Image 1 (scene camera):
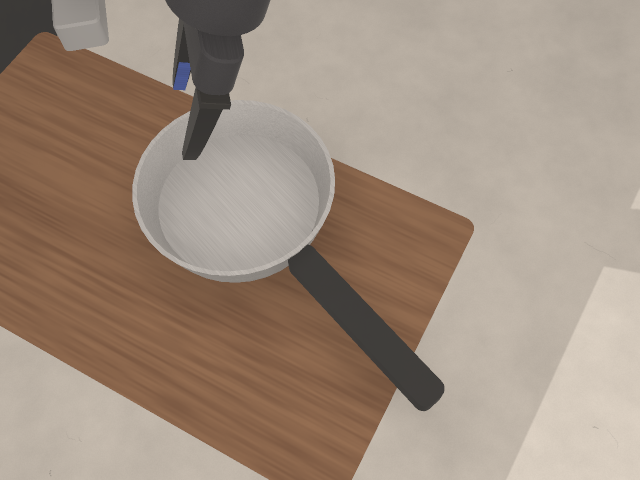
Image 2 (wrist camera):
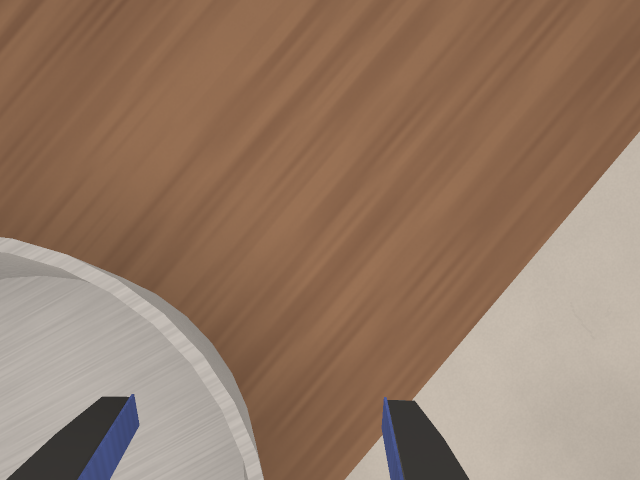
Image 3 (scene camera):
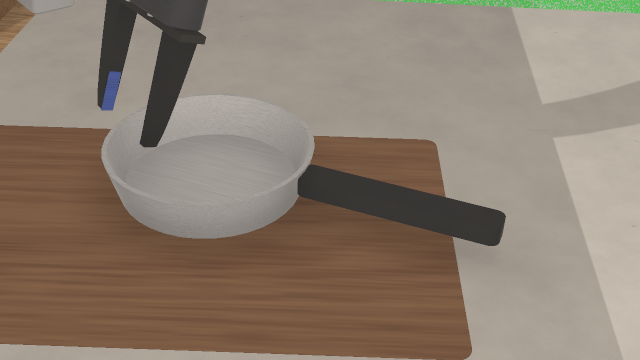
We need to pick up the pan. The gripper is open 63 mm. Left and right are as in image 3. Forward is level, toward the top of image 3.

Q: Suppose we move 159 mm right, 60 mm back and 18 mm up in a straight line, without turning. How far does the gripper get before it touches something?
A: About 33 mm
